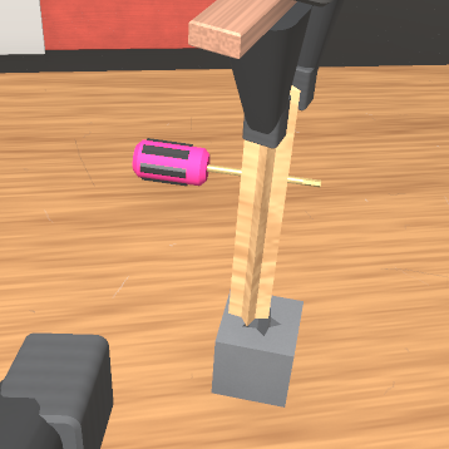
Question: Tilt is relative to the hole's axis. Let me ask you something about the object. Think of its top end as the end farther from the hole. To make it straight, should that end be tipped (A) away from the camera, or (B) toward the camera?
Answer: B

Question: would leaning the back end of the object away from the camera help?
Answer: no

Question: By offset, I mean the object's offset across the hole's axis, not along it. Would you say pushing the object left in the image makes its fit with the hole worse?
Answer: Yes

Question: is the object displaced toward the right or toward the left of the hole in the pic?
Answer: toward the left

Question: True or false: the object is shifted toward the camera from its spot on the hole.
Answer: True

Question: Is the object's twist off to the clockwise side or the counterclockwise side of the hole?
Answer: clockwise

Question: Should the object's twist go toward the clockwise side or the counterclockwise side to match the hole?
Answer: counterclockwise

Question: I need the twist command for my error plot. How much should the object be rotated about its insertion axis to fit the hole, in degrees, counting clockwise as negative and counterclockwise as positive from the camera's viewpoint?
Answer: 13°
